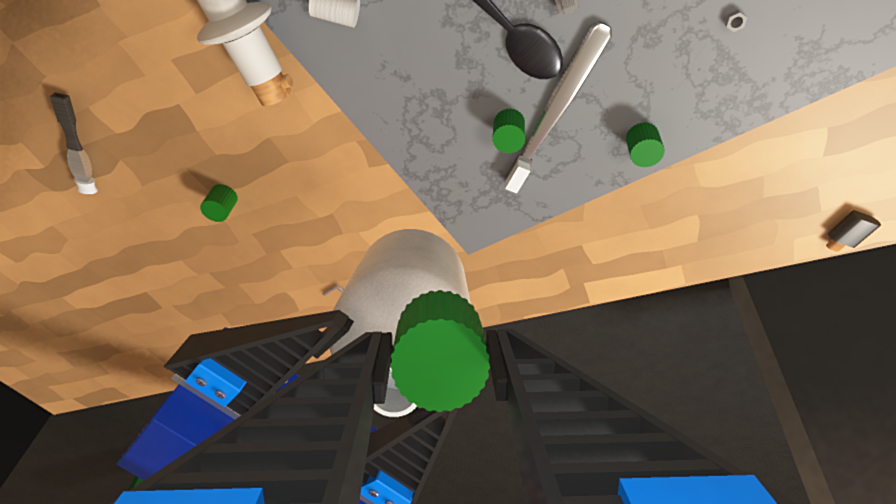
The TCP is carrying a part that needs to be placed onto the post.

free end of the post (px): [393, 391]
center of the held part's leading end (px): [439, 330]
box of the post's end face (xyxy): [365, 364, 421, 417]
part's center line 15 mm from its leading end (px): [440, 354]
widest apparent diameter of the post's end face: 57 px
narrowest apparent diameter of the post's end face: 52 px
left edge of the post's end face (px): [365, 389]
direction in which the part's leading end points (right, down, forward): [-0.02, -0.22, 0.98]
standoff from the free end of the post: 4.1 mm
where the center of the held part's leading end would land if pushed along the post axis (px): [439, 325]
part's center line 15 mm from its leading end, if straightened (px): [440, 354]

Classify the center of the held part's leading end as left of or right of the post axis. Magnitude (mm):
10.5 mm right

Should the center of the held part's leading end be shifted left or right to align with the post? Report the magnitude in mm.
10.5 mm left

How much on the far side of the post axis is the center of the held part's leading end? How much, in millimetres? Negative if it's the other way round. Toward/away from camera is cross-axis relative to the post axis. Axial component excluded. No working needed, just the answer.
-19.6
